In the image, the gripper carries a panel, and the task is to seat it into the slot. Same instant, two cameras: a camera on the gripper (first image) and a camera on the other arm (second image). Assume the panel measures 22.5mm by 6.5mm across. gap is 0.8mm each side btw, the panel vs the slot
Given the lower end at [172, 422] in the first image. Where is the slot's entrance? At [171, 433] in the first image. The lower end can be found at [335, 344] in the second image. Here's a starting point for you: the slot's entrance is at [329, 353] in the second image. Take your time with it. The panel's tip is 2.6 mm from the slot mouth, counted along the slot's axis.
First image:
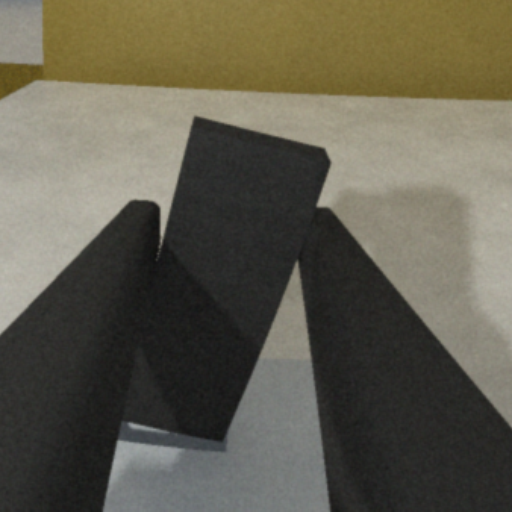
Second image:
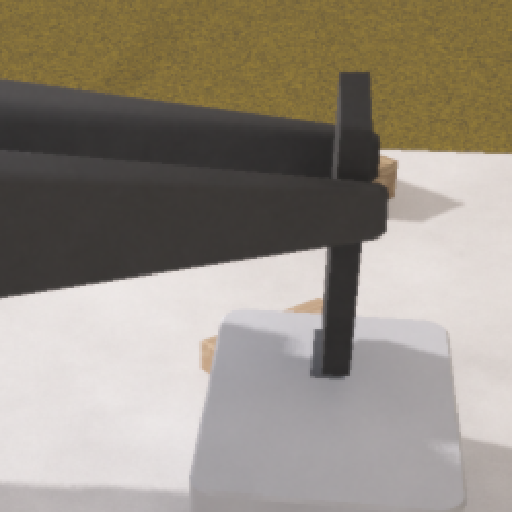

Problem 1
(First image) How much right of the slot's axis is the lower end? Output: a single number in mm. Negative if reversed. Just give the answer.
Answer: 0
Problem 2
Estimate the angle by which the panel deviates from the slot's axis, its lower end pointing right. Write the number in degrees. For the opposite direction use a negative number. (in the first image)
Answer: -12
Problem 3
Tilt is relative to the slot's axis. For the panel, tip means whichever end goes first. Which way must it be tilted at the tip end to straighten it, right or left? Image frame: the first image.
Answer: right
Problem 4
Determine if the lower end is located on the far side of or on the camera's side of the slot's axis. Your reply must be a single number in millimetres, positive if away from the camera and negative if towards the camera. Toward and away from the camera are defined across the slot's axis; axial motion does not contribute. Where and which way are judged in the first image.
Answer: 1
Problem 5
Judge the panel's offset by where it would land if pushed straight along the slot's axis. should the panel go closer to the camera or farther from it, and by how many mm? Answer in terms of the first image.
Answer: closer to the camera, 1 mm
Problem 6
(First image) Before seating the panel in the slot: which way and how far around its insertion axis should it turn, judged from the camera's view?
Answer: clockwise 2°
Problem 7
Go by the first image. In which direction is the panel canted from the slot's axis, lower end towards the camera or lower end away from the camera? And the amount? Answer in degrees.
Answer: away, 2°
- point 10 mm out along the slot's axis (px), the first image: [170, 404]
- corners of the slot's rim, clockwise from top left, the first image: [120, 413], [228, 425], [226, 452], [112, 439]
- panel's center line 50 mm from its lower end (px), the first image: [231, 237]
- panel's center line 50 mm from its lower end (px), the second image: [349, 173]
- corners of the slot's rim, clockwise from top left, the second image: [313, 328], [346, 330], [345, 379], [310, 377]
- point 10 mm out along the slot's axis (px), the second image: [331, 317]
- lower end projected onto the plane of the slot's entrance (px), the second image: [334, 353]
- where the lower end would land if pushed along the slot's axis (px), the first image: [172, 429]
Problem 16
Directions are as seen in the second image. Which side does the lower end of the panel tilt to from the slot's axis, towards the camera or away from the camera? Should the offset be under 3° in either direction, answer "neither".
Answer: away
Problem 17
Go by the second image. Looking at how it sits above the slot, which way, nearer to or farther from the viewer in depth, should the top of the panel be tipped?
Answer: Away from the viewer
